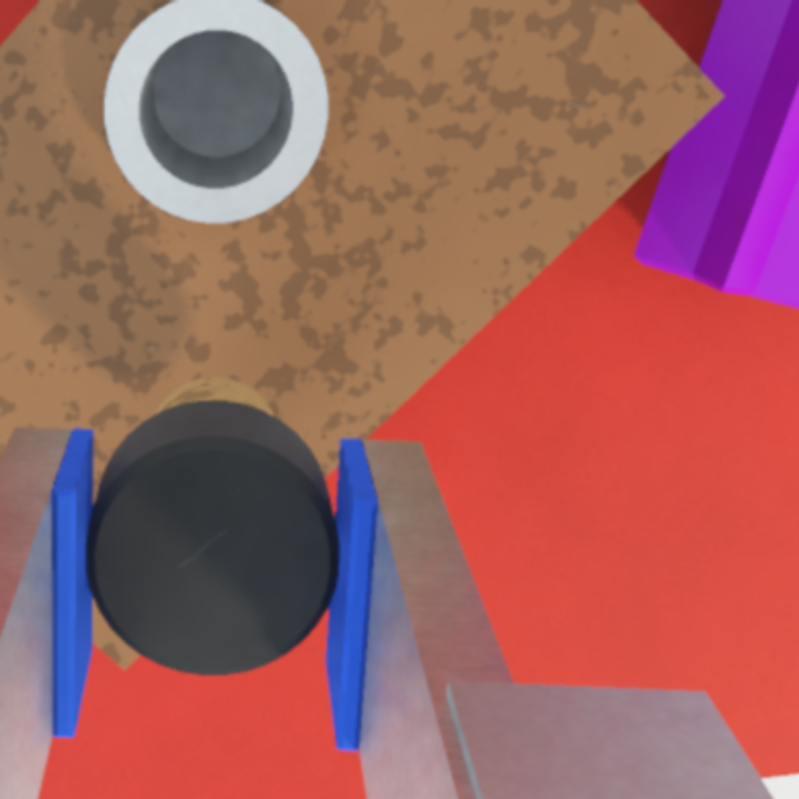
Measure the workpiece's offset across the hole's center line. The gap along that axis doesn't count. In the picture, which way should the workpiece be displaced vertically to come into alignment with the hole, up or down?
Up
